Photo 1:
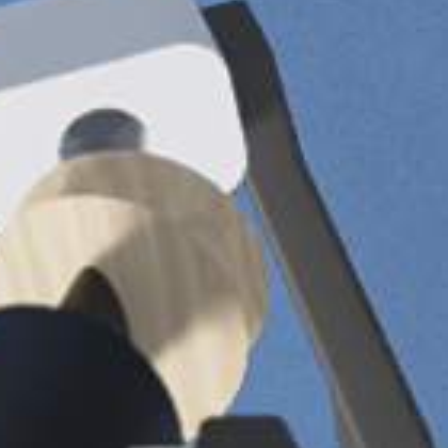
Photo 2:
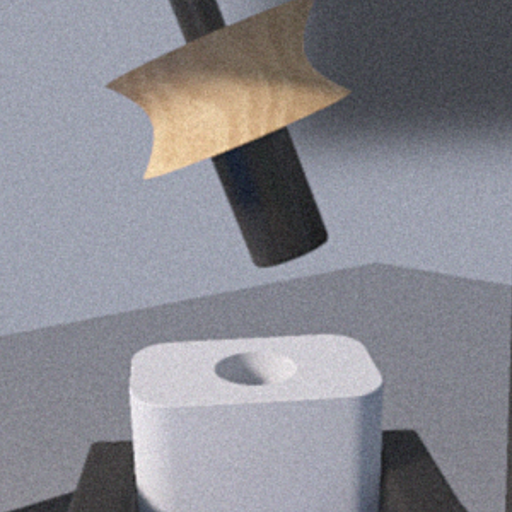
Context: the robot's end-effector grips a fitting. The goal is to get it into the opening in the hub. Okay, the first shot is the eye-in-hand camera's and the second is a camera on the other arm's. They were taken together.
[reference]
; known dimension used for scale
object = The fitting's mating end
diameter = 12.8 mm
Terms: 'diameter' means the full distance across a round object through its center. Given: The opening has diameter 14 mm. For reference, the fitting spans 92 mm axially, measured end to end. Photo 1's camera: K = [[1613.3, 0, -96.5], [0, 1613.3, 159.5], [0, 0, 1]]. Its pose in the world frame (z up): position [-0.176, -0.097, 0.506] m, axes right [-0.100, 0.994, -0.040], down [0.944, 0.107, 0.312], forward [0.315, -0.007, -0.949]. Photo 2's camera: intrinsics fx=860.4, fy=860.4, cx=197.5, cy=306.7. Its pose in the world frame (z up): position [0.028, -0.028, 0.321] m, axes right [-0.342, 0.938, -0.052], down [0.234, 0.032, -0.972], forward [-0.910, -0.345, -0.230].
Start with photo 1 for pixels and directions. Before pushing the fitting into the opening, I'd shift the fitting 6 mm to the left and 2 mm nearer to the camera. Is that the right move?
Not yet. Tilt the fitting's rear end 20° to the right and 8° further from the camera, pivoting on its leading end. Then make that move, and push it straight in.
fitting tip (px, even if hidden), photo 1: (168, 213)
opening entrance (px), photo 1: (105, 150)
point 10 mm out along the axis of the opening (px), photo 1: (112, 179)
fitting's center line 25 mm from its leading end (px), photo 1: (123, 293)
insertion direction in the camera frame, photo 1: [0.00, -0.41, 0.91]
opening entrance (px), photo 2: (255, 367)
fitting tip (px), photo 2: (292, 252)
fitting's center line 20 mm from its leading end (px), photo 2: (245, 133)
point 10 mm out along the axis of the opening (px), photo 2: (254, 312)
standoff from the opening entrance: 21 mm
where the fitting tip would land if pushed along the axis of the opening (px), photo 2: (292, 370)
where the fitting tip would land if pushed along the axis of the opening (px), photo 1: (147, 151)
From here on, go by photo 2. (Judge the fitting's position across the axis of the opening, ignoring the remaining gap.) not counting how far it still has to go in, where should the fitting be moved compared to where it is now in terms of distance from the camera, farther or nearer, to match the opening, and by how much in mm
farther, 1 mm
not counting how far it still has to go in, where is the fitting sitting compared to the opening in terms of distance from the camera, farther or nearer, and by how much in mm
nearer, 1 mm
